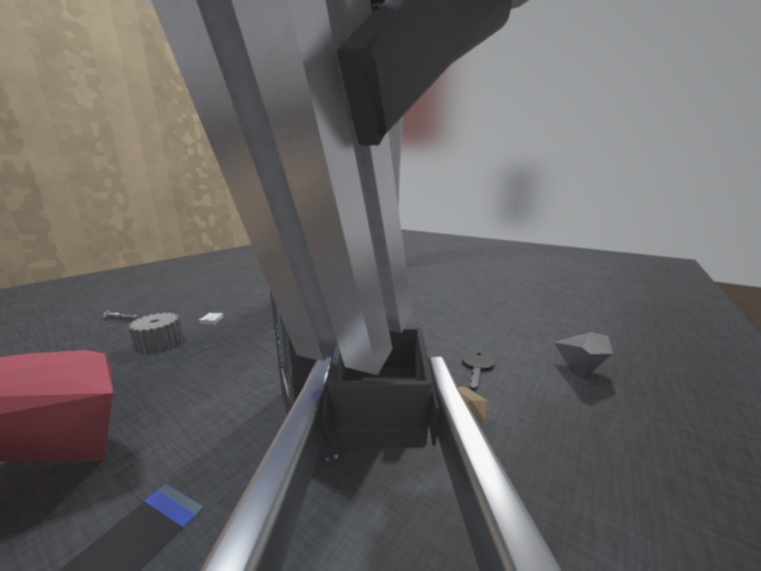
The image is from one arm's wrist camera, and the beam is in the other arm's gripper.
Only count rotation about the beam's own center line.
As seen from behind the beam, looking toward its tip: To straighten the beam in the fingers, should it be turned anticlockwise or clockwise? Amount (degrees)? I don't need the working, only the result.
anticlockwise, 3 degrees
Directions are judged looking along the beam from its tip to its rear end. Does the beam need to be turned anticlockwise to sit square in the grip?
no
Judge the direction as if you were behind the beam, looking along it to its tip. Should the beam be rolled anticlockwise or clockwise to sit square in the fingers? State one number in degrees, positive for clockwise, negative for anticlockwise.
-3
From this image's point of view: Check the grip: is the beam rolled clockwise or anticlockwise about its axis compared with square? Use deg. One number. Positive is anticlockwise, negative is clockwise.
-3
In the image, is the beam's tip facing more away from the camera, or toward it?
away
